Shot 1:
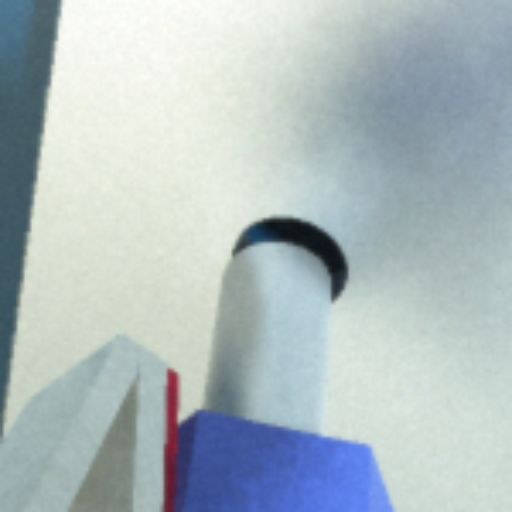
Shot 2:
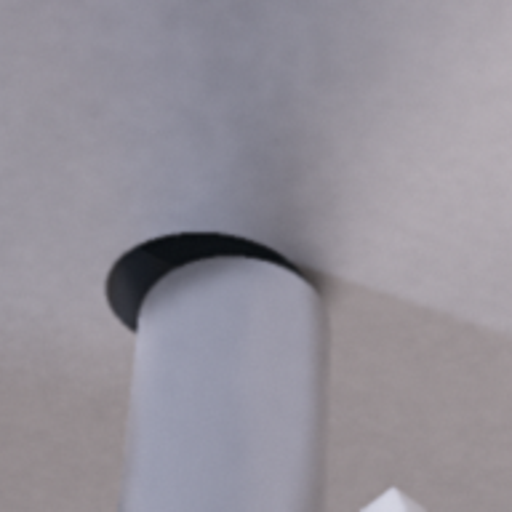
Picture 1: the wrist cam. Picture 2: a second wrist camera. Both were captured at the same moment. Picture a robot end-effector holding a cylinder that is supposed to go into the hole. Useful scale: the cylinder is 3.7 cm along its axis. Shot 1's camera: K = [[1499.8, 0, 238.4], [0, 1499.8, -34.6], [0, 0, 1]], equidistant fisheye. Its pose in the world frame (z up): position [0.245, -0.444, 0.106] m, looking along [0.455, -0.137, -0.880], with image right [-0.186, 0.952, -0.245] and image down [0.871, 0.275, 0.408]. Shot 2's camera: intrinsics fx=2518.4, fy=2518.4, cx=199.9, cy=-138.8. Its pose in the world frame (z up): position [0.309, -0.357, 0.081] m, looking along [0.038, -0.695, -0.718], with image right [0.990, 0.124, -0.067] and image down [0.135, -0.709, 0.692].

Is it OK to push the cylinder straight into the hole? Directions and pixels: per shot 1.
Not yet. Swing the cylinder's rear end 9 degrees left, pivoting on its tip. Shift the cylinder 1.4 mm closer to the camera. Then push it straight in.
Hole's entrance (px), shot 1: (289, 266)
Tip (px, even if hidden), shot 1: (276, 283)
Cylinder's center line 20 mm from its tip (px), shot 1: (257, 462)
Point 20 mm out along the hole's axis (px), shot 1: (224, 435)
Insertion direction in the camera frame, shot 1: [0.24, -0.41, 0.88]
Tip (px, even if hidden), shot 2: (235, 321)
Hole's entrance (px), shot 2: (207, 295)
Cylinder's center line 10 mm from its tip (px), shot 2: (223, 494)
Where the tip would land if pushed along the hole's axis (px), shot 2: (236, 306)
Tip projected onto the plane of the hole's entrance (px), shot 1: (279, 277)
